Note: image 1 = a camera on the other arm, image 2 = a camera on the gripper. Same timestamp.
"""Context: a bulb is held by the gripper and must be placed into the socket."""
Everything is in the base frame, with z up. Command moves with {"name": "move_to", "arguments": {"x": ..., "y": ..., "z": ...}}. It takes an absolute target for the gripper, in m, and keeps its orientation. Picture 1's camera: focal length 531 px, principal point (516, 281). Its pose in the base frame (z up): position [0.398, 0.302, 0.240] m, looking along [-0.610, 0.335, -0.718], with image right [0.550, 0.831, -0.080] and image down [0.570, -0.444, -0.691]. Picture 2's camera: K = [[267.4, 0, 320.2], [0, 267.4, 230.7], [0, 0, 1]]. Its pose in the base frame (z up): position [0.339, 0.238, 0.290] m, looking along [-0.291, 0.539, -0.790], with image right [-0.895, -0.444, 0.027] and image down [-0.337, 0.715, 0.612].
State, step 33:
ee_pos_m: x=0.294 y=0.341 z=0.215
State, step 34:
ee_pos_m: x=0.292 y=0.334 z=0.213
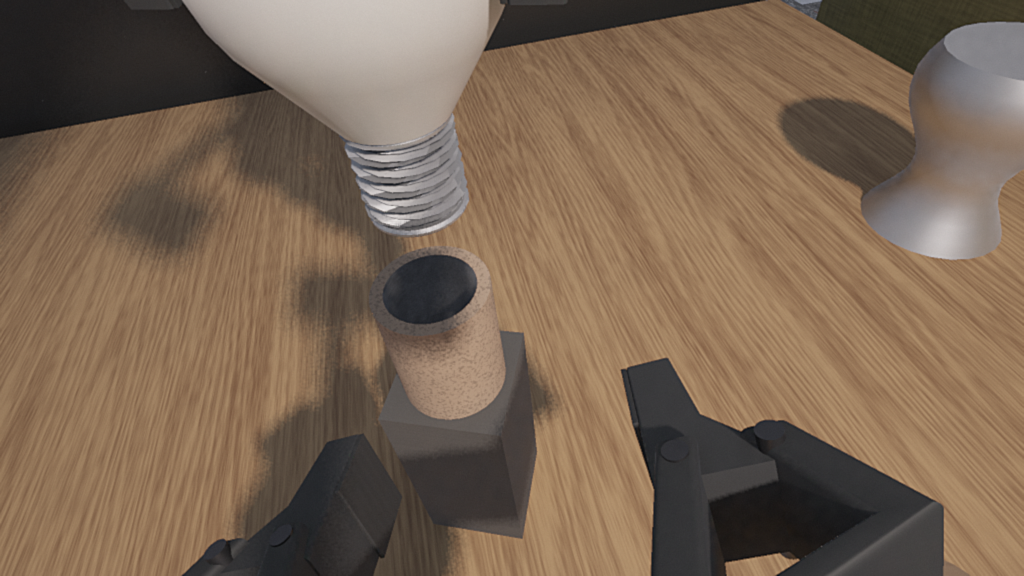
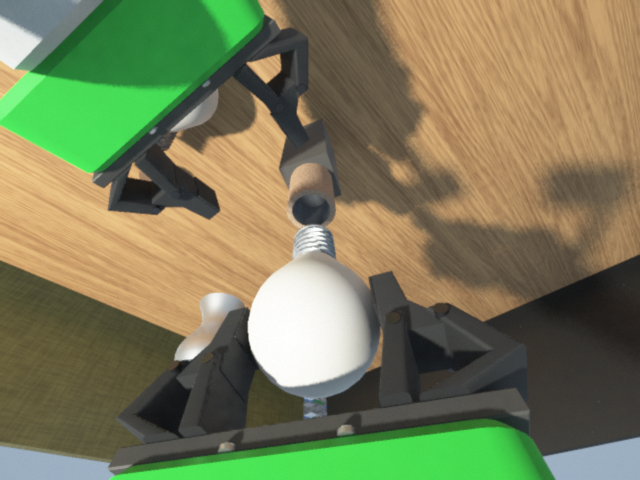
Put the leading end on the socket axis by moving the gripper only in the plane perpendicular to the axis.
{"name": "move_to", "arguments": {"x": 0.296, "y": 0.330, "z": 0.213}}
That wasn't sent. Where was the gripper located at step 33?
x=0.294 y=0.341 z=0.215
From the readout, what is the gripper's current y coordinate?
0.334 m
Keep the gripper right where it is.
{"name": "move_to", "arguments": {"x": 0.292, "y": 0.334, "z": 0.213}}
